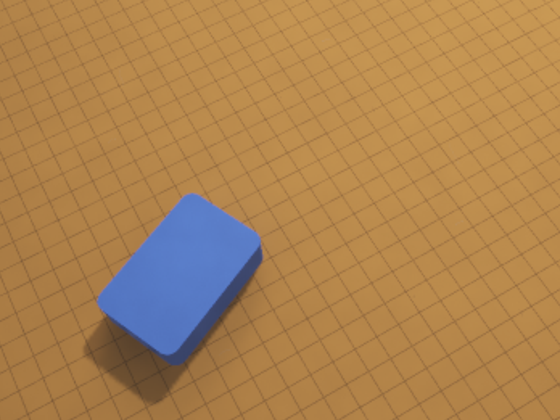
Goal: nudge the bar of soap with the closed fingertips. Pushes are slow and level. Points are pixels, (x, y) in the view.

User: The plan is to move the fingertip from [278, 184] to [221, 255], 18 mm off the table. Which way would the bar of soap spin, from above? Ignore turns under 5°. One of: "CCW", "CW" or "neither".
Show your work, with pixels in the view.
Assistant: In the view, it goes mostly down.
The center of mass is at [184, 277].
The push's line passes right of the center of mass.
Pushing down, right of the center of mass, turns it clockwise.
Answer: CW
